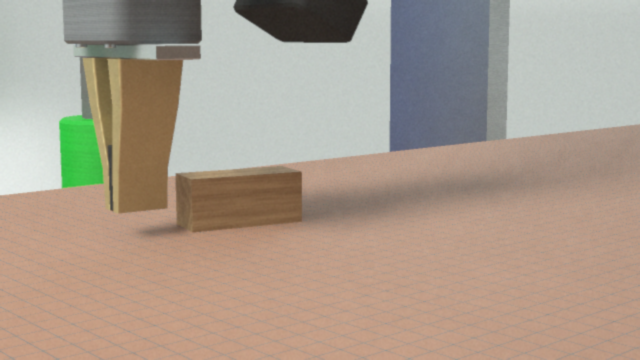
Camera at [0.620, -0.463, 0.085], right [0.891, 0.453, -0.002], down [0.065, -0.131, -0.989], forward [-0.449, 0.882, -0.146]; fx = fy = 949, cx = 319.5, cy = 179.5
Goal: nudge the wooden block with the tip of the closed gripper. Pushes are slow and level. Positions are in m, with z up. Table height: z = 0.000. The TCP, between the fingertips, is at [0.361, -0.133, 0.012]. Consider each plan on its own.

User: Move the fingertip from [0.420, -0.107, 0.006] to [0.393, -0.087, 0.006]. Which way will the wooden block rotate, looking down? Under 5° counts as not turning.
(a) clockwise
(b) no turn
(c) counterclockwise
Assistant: c

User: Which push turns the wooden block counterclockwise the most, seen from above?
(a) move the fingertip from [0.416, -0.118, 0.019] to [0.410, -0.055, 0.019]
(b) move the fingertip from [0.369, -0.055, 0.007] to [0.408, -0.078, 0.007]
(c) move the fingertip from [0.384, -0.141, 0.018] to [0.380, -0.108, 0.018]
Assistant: (a)
